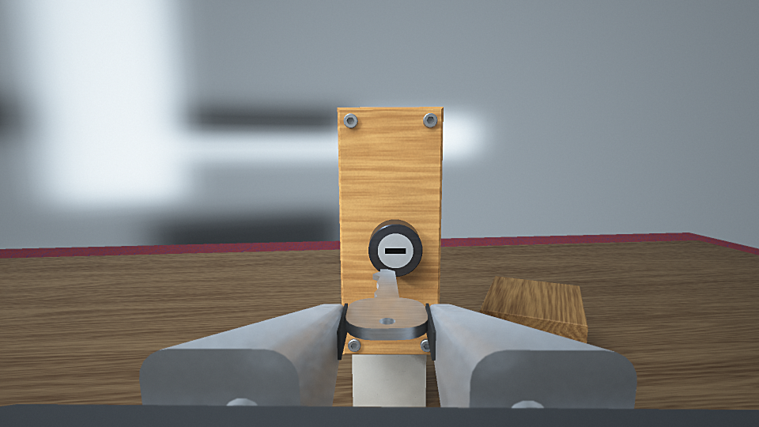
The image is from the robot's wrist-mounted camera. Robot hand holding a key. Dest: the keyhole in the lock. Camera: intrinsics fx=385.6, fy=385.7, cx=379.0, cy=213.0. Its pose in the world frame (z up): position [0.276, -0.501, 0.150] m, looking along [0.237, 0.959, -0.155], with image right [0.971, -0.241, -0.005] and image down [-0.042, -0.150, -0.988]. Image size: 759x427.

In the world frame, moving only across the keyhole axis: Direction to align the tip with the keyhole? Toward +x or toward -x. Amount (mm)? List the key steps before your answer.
Move to the right ≈ 4.9 mm, along [0.97, -0.25, 0.05]
Move away from the viewer ≈ -4.8 mm, along [0.04, -0.01, -1.00]
x: 4.9 × 0.97 + -4.8 × 0.04 = 4.6 mm
=> +x, 4.6 mm

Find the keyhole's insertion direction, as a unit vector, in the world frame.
[0.25, 0.97, 0.00]

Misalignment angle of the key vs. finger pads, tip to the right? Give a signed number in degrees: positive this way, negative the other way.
-2

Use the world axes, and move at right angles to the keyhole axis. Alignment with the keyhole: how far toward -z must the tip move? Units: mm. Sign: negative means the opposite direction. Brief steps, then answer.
Move to the right ≈ 4.9 mm, along [0.97, -0.25, 0.05]
Move away from the viewer ≈ -4.8 mm, along [0.04, -0.01, -1.00]
z: 4.9 × 0.05 + -4.8 × -1.0 = 5.0 mm
=> -5.0

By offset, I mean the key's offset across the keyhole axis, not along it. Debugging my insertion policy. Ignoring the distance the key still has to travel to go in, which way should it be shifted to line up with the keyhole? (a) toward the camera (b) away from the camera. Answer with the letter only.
a

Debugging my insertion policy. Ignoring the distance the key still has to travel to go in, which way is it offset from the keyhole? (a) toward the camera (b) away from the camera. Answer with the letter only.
b

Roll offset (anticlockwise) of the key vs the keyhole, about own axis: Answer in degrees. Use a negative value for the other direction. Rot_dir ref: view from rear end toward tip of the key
0

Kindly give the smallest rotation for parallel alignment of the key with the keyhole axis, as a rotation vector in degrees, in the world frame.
[1, 0, -1]

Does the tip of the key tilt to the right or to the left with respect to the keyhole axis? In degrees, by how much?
left, 1 degree

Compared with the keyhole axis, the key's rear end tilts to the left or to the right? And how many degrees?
right, 1 degree

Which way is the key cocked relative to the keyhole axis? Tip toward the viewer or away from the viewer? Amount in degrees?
away, 1 degree
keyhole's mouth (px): (395, 251)
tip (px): (383, 271)
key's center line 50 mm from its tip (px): (387, 329)
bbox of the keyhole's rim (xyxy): [384, 248, 406, 253]
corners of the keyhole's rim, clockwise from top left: (384, 248), (406, 248), (406, 253), (384, 253)

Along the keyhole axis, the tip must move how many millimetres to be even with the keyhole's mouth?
Hard to tell when looking along the axis: roughly 0 to 14 mm. A look from the side would settle it.
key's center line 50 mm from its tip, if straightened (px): (383, 334)
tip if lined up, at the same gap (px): (396, 258)
